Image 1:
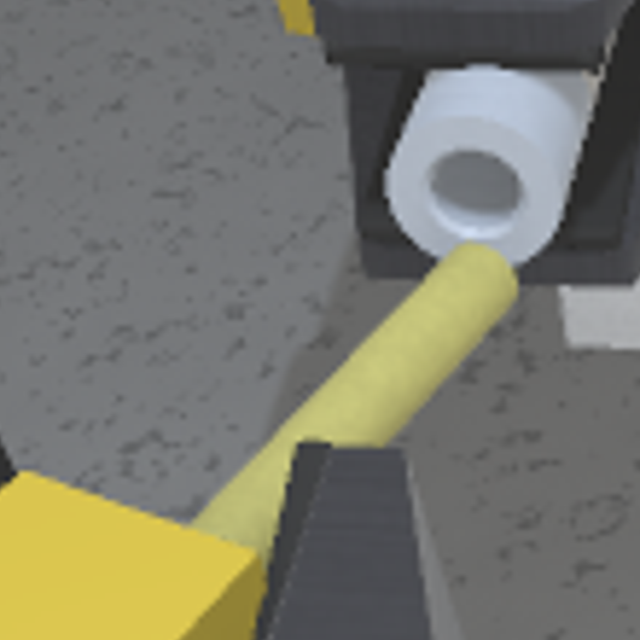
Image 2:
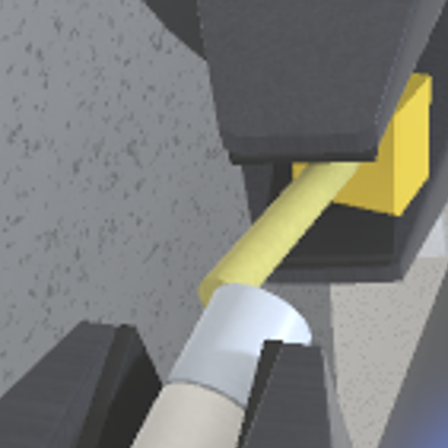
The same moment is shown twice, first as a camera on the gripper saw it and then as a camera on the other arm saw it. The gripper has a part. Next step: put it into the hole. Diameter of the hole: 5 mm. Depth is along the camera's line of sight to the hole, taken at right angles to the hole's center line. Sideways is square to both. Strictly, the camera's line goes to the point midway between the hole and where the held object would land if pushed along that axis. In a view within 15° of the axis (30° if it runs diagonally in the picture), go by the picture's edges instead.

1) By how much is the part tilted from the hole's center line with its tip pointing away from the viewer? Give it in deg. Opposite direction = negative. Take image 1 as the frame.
-7.9

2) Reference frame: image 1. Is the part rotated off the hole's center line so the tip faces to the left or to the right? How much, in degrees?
17.0° right

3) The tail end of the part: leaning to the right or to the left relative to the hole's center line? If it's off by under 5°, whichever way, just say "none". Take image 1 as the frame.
Left

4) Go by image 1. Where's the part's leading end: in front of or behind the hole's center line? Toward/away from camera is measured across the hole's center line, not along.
Behind

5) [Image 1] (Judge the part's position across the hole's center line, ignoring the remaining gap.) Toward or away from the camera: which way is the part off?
Away from the camera
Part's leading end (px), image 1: (482, 277)
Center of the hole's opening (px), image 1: (473, 194)
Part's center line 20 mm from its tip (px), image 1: (290, 484)
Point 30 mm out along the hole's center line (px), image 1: (351, 542)
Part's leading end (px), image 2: (219, 298)
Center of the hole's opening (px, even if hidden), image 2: (261, 318)
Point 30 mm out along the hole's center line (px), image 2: (376, 101)
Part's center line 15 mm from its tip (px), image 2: (285, 221)
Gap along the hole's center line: 1 mm
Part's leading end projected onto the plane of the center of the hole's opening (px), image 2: (215, 305)
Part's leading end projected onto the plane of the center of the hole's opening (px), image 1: (485, 268)
